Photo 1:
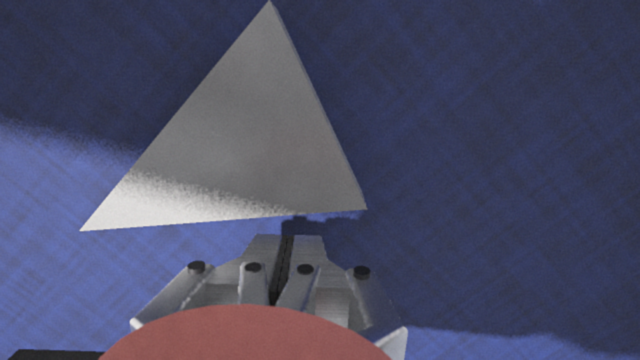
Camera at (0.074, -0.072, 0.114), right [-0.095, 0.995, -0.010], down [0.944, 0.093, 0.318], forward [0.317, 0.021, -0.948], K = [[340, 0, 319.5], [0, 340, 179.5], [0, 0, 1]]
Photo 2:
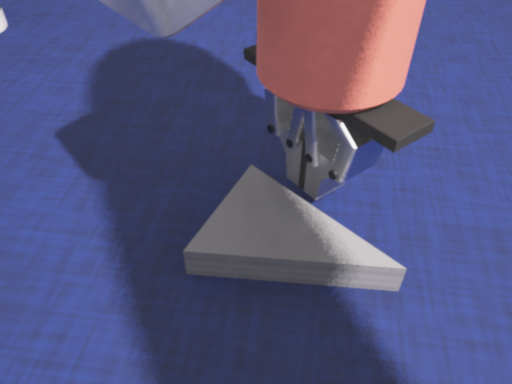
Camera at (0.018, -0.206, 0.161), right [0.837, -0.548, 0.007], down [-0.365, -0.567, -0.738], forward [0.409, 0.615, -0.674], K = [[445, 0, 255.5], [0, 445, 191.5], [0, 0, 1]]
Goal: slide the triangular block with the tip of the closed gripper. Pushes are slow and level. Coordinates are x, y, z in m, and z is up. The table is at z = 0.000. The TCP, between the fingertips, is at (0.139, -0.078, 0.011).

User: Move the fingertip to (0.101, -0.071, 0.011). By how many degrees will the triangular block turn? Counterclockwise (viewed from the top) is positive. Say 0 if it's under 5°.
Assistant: 31
